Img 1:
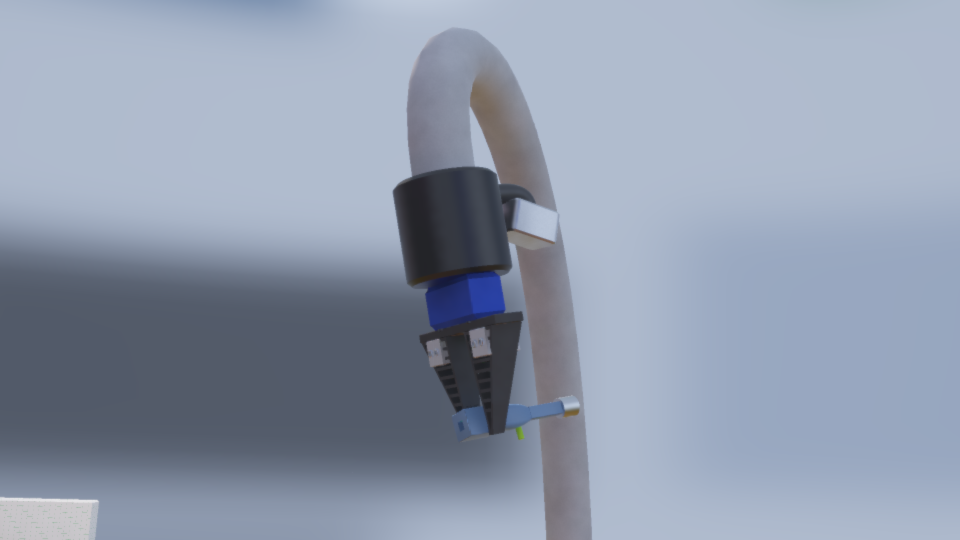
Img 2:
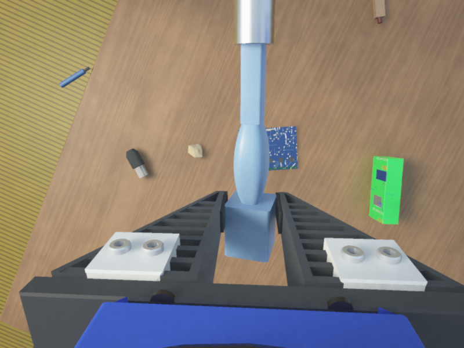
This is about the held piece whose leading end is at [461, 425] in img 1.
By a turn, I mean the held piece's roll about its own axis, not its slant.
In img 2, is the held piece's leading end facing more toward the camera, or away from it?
away

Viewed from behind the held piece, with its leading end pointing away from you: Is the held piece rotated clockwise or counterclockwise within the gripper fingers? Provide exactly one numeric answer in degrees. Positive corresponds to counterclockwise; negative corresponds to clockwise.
-12.7
